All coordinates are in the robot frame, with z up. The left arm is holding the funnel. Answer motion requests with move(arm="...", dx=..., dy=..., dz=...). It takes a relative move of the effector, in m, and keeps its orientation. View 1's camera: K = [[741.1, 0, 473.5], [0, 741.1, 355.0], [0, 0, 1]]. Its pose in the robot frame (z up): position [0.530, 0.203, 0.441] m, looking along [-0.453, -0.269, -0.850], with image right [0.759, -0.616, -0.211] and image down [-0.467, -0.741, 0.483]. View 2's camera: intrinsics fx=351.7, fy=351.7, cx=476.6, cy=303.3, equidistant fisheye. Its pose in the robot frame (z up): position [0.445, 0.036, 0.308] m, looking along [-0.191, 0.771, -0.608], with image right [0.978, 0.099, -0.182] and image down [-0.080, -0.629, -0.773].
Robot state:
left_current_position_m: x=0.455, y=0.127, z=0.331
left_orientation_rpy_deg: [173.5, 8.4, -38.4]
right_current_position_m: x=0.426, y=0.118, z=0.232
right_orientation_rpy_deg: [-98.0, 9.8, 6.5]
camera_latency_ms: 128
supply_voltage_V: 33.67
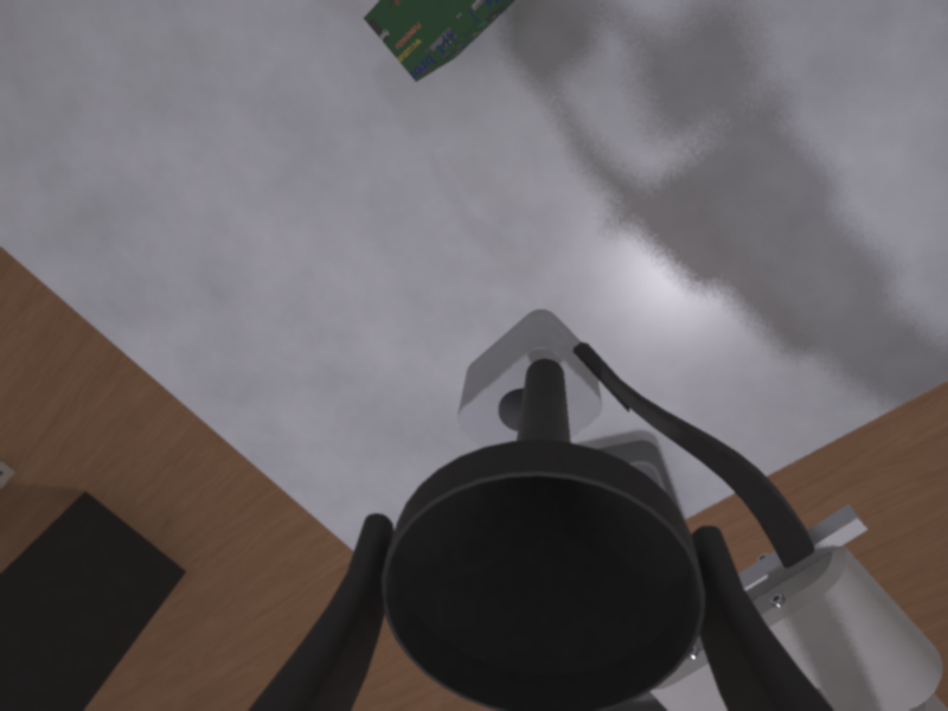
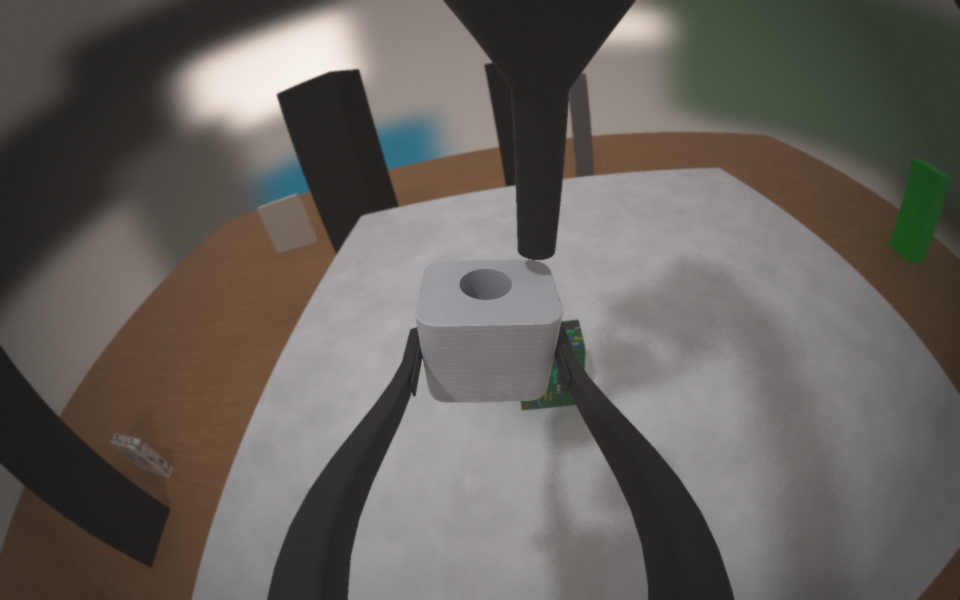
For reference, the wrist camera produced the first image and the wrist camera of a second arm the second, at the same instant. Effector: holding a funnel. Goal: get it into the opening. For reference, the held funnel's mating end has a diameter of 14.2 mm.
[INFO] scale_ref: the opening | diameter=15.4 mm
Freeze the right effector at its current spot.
move(arm="right", dx=0.000, dy=0.000, dz=0.000)
